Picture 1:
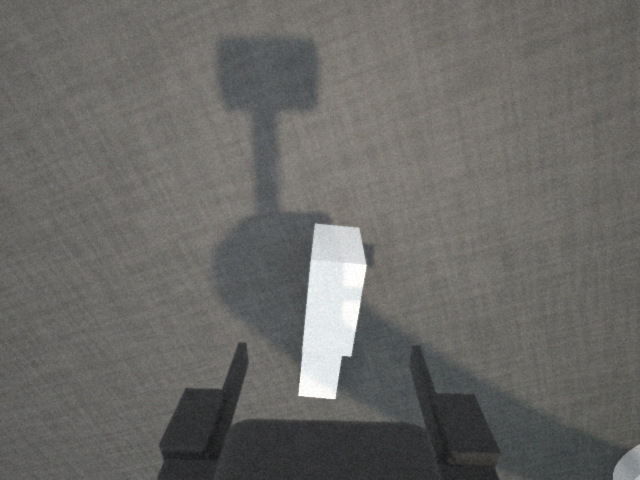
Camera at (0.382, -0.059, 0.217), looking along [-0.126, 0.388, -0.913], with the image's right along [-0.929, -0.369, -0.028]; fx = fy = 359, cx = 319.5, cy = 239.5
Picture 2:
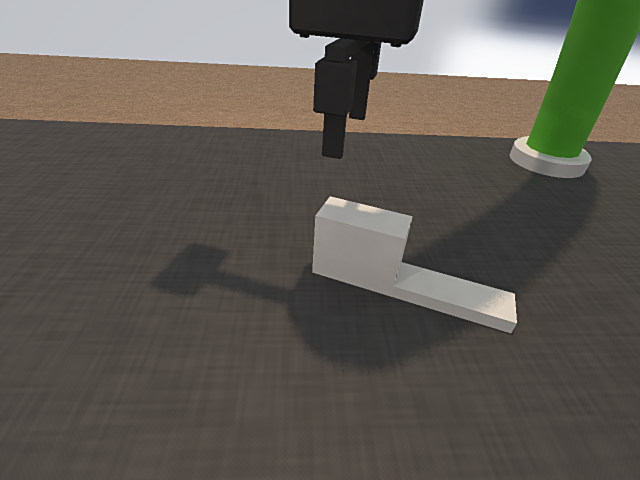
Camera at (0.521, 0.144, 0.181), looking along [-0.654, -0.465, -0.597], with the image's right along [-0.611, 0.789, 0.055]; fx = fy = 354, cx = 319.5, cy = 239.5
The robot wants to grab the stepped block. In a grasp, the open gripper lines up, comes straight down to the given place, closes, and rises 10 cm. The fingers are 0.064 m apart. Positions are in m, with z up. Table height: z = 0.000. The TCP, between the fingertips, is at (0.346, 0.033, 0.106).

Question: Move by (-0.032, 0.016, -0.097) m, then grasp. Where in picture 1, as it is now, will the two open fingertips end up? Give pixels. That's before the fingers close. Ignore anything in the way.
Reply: (316, 284) and (412, 285)

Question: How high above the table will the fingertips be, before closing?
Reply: 0.009 m

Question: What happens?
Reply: A finger hits the stepped block on the way in.

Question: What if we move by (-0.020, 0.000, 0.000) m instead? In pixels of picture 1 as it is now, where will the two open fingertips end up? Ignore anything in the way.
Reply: (295, 367) and (455, 370)

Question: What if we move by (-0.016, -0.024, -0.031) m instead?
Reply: (310, 276) and (451, 278)
